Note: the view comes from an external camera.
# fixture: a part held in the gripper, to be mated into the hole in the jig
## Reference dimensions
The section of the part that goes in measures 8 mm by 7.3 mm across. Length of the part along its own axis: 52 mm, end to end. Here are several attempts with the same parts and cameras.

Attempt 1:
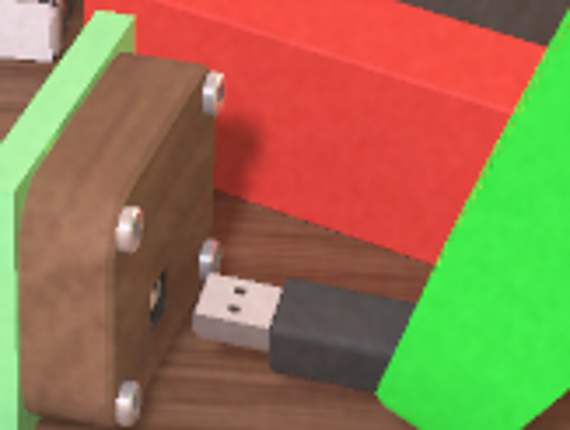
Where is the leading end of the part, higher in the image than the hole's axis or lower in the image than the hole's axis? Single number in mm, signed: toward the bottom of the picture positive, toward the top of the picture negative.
+0.1

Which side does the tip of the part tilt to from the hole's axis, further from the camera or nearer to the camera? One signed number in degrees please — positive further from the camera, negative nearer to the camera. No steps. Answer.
-2

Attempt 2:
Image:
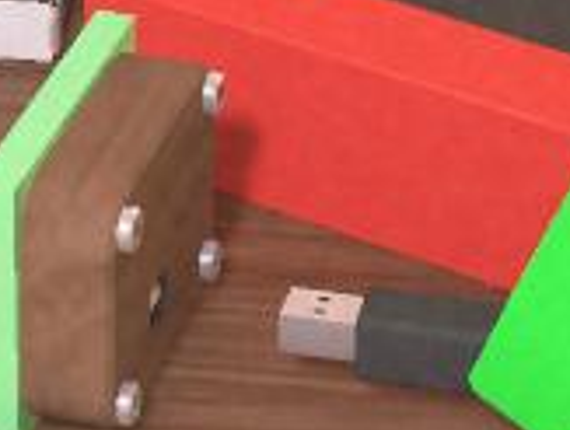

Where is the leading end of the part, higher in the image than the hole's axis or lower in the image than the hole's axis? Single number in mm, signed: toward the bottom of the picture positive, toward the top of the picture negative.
-0.1

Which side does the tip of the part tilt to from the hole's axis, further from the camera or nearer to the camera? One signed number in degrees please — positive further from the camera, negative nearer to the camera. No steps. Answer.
-2

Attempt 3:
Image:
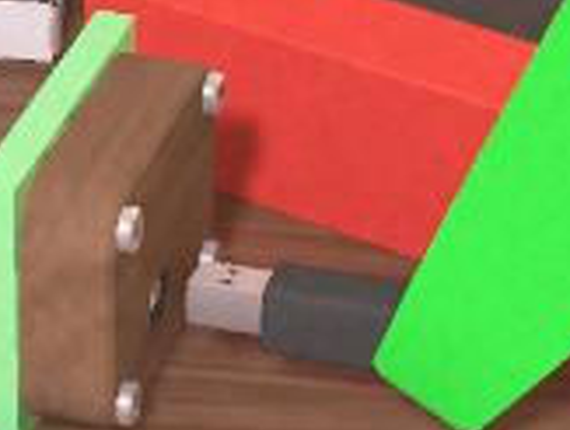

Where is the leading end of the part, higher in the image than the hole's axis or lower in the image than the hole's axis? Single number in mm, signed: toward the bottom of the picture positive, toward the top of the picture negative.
-2.0

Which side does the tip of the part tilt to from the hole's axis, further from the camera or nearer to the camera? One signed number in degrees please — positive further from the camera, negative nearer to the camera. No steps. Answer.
0

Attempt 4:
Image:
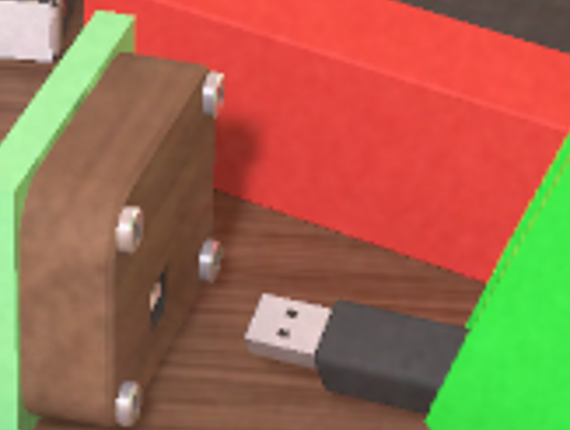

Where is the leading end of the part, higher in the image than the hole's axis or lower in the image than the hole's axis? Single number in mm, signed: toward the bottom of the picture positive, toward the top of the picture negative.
+1.6

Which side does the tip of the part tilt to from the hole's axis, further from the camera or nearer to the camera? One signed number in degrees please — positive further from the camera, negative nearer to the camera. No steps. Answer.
+7
